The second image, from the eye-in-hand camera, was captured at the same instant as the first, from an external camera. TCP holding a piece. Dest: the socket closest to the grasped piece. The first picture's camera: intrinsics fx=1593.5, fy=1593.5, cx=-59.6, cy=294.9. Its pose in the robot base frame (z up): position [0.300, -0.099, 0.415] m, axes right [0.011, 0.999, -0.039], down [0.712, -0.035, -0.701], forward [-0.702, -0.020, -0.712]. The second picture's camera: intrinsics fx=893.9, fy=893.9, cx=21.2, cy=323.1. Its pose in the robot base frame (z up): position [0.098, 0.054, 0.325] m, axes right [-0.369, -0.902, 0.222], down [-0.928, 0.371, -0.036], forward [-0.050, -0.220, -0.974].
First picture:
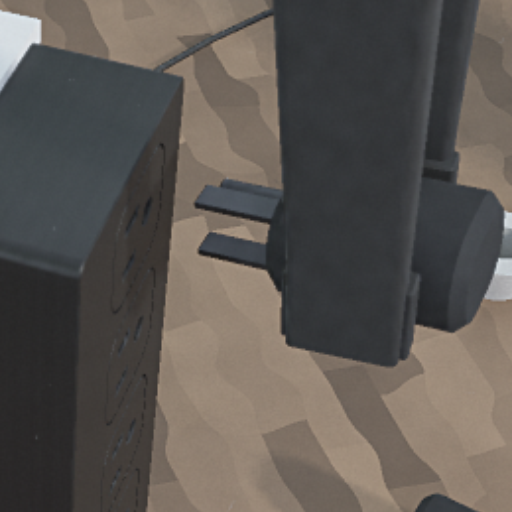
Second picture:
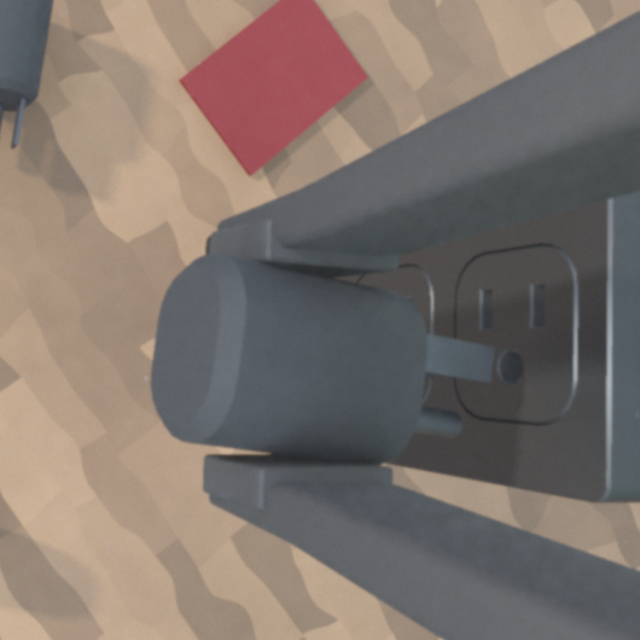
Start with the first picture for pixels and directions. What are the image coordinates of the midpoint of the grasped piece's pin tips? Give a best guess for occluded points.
[211, 205]
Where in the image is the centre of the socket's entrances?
[138, 228]
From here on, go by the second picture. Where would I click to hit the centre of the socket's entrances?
[510, 335]
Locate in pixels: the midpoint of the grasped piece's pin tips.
[457, 392]
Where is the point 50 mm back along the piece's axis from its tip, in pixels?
[224, 351]
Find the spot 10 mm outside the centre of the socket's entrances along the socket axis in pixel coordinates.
[463, 332]
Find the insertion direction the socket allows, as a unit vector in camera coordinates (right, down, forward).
[0.97, 0.04, 0.22]
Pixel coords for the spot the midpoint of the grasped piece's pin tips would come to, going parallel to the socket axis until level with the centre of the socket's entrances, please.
[516, 394]
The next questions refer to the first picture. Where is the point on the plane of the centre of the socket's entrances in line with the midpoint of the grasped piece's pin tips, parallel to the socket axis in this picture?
[155, 190]
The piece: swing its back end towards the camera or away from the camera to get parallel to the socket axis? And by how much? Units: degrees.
away, 10°
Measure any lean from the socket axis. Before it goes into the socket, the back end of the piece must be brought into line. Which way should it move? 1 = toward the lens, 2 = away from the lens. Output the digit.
2
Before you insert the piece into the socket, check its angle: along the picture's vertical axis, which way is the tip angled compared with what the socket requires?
Down
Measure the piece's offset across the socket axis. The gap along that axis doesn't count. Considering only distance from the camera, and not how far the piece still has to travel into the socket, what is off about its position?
It is too far from the camera
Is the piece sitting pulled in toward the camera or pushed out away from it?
Pushed out away from the camera, 6.8 mm.
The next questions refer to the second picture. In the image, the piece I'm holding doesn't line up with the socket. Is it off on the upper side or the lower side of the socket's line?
lower
